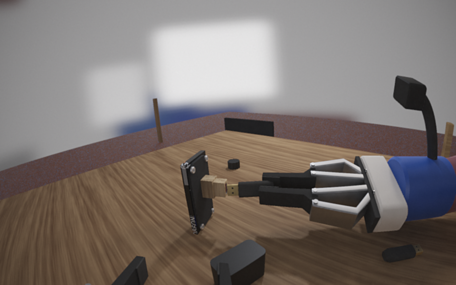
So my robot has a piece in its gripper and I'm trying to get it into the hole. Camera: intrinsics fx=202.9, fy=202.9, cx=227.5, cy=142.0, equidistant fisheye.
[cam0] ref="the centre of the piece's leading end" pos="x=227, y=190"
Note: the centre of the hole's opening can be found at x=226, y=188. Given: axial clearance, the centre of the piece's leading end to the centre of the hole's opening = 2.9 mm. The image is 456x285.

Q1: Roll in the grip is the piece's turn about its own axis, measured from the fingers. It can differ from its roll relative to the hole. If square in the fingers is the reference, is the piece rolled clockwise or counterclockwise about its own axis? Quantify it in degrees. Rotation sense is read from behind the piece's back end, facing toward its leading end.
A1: Can't tell exactly from this view: somewhere between 37 degrees clockwise and 6 degrees counterclockwise. A closer look or another angle would help.

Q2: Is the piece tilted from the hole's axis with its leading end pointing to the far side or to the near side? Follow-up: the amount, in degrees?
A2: 12 degrees to the near side

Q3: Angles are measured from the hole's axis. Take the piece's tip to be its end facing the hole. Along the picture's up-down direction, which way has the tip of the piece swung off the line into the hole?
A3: Downward

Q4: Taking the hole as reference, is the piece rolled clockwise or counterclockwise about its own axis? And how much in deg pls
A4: Unclear from this view: probably between 22 degrees clockwise and 21 degrees counterclockwise. A closer look or another angle would help.

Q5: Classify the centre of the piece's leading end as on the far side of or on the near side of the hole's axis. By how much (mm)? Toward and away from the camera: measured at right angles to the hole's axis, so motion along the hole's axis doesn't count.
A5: Unclear from this view: somewhere between 16 mm to the near side and 1 mm to the near side. I'd look again from closer, or from another side.

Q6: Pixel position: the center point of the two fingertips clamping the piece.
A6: x=261, y=188

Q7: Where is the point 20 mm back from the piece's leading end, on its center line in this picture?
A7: x=245, y=189

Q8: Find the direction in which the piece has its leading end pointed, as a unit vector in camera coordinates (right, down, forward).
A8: [-0.99, 0.06, 0.08]

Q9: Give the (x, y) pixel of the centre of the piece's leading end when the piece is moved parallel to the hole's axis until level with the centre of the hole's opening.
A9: x=225, y=190

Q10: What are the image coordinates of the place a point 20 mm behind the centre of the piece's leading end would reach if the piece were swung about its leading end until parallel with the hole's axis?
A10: x=245, y=191
